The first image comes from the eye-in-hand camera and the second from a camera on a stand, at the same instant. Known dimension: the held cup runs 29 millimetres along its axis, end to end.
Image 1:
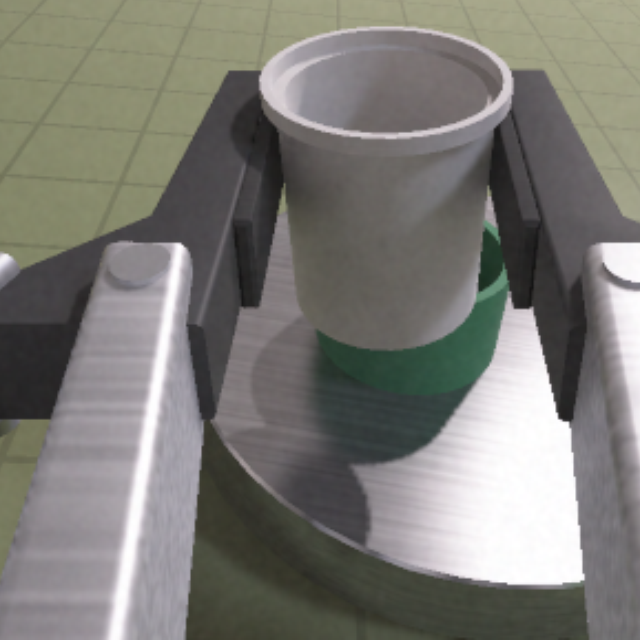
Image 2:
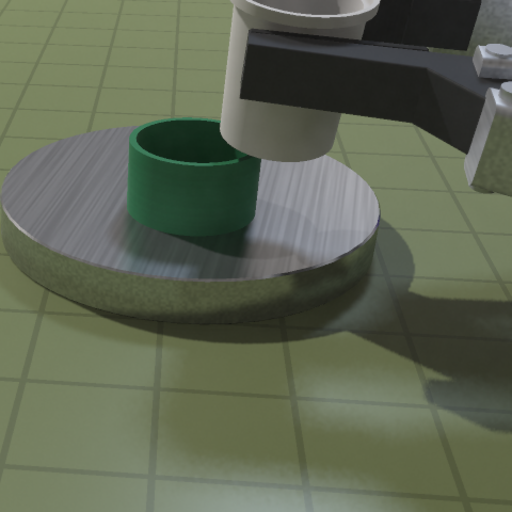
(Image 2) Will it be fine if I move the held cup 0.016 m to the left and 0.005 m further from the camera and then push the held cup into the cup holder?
Not yet. Tilt the held cup's top 3 degrees to the left and 7 degrees further from the camera, pivoting on its bottom. Then make that move, and push it straight in.

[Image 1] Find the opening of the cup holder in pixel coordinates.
(419, 245)

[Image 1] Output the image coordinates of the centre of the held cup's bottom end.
(386, 284)

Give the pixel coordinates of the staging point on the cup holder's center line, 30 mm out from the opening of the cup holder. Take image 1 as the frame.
(451, 55)

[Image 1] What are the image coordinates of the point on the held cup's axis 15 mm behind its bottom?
(386, 185)

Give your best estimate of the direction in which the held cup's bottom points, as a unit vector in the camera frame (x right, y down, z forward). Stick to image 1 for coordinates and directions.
[0.01, 0.88, 0.48]

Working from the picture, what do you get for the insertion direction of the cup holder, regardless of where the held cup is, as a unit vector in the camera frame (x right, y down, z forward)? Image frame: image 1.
[-0.12, 0.90, 0.43]

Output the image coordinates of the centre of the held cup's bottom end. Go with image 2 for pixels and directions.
(276, 133)

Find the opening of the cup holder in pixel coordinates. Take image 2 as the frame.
(195, 140)

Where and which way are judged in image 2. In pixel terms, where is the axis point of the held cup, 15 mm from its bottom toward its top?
(289, 63)

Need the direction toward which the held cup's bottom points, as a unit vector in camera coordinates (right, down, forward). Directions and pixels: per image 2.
[-0.05, 0.78, 0.62]

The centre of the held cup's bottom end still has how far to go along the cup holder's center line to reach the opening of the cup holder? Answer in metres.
0.005 m

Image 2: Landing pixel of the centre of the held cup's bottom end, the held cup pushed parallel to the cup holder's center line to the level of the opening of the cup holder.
(273, 155)

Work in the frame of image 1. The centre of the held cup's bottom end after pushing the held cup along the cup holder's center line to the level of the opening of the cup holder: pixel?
(381, 313)

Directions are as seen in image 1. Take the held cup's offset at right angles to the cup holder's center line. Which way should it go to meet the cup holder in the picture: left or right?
Right

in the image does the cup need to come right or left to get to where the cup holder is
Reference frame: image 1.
right
